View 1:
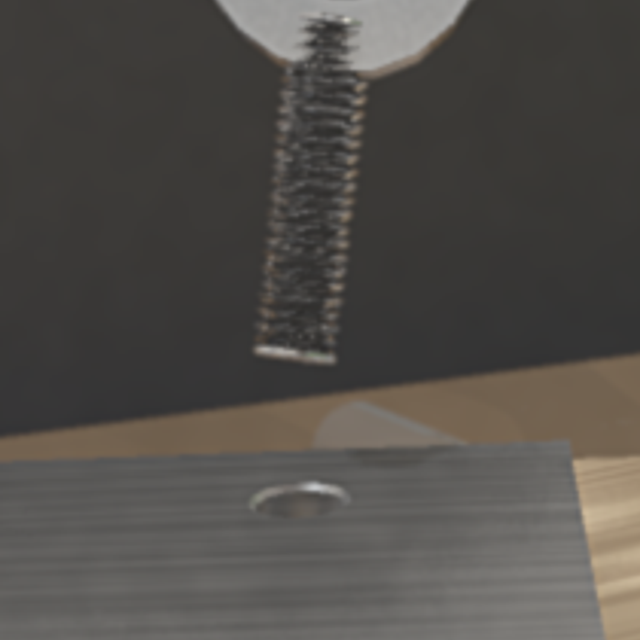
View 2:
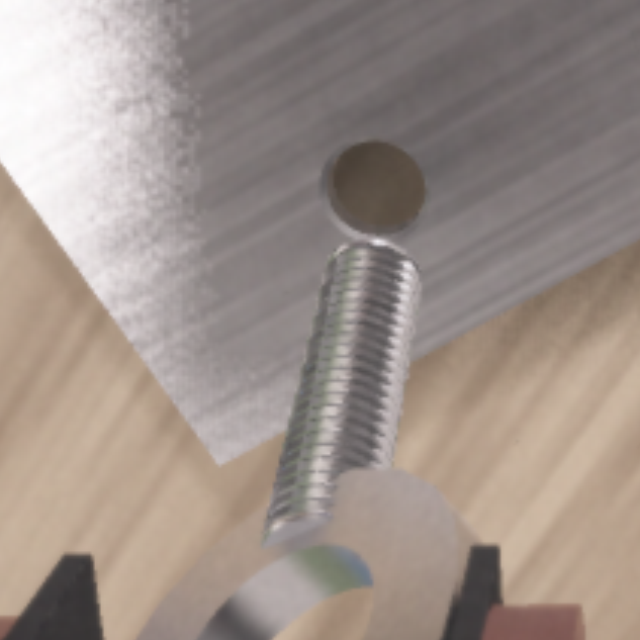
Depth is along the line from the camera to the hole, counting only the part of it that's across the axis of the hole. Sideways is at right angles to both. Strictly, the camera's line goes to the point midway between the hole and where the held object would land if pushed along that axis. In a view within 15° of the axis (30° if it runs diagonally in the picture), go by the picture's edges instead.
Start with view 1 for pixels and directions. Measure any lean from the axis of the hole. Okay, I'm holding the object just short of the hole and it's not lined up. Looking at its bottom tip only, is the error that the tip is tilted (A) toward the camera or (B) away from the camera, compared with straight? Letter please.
A
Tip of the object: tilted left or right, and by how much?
Left by 11°
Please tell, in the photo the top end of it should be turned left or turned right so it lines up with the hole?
left
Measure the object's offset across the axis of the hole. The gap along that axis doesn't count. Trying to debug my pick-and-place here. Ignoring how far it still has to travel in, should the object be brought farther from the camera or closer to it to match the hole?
Closer
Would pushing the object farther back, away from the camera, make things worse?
Yes
